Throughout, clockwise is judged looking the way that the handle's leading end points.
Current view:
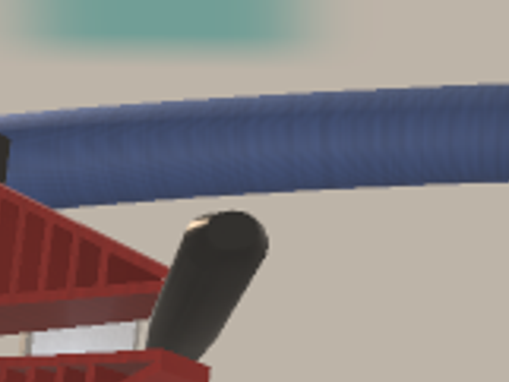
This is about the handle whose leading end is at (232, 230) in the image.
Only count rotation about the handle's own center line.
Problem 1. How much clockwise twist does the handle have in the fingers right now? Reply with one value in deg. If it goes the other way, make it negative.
19.7
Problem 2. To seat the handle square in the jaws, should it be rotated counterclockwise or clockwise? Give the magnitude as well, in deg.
counterclockwise, 19.7°
